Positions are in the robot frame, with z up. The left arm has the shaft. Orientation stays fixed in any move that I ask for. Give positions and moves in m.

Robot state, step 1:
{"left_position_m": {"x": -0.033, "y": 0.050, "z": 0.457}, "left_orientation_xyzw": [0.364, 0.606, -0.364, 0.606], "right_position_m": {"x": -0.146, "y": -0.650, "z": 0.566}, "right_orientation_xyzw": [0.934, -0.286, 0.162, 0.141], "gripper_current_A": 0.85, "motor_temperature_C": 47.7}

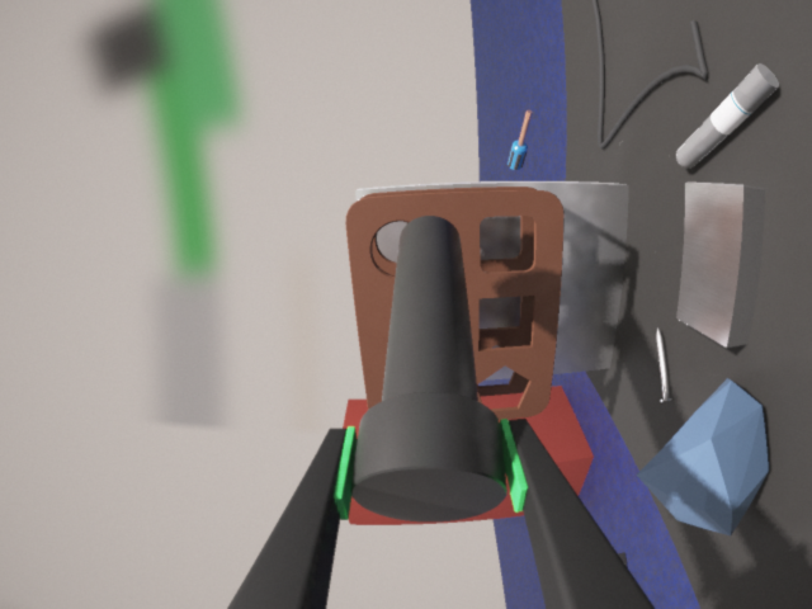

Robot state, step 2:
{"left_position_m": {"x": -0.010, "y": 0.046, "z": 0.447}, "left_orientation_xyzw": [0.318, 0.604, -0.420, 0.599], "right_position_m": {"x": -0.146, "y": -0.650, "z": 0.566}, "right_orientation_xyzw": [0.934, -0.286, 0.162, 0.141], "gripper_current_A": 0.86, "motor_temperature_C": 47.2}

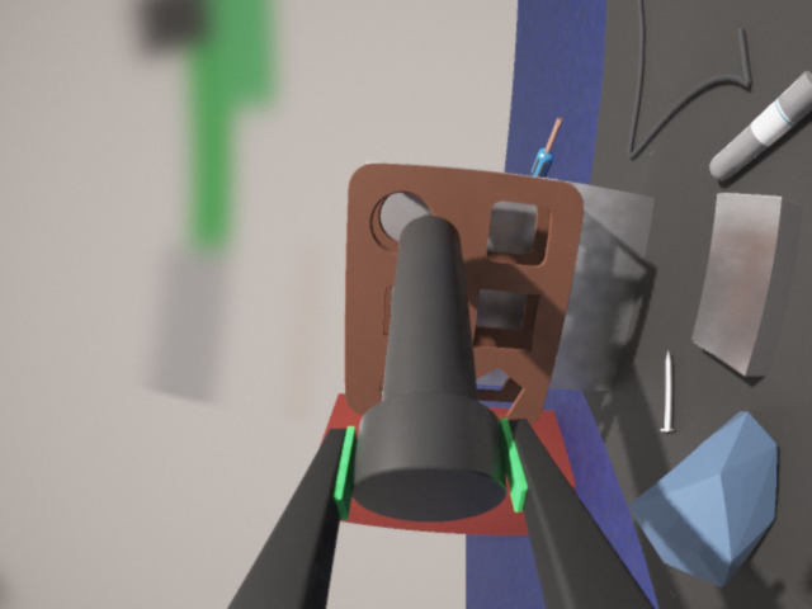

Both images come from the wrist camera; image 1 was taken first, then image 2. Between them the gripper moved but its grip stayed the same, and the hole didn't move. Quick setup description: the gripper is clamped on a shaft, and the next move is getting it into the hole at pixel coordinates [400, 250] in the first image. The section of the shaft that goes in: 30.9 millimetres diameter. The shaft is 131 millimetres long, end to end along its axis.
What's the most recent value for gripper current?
0.86 A
